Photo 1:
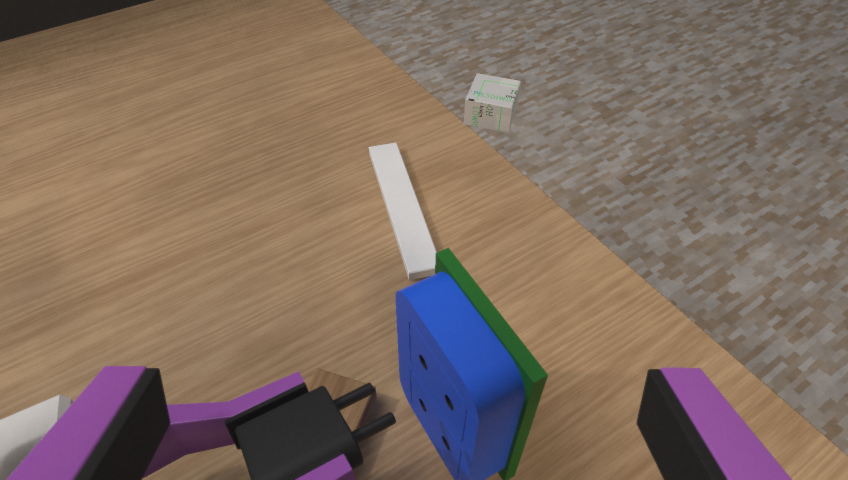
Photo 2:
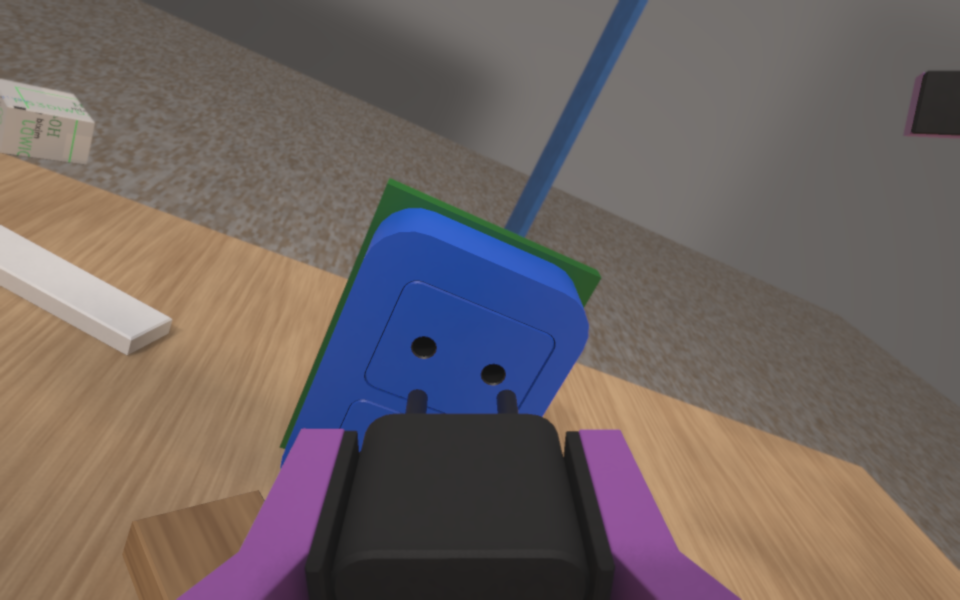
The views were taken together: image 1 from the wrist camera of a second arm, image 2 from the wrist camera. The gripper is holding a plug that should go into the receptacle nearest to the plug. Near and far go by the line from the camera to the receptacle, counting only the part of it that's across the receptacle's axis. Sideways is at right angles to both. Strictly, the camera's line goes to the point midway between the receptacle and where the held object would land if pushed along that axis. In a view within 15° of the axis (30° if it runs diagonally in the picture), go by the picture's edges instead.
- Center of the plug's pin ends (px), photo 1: [382, 401]
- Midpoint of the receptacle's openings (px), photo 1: [435, 381]
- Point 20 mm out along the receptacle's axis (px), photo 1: [387, 406]
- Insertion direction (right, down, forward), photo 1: [0.87, -0.37, 0.33]
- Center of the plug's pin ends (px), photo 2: [462, 396]
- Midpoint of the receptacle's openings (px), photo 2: [459, 361]
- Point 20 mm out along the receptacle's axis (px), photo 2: [458, 407]
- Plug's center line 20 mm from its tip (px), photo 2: [461, 457]
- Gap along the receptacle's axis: 2.15 cm
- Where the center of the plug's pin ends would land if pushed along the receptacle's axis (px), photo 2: [462, 347]
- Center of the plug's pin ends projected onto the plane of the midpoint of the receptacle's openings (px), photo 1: [434, 374]
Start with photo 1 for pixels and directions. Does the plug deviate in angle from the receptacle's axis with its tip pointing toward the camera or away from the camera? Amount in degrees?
0 degrees
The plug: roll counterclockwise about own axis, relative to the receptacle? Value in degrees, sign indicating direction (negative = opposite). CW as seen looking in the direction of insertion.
24
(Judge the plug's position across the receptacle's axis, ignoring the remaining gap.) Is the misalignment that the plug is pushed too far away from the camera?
No
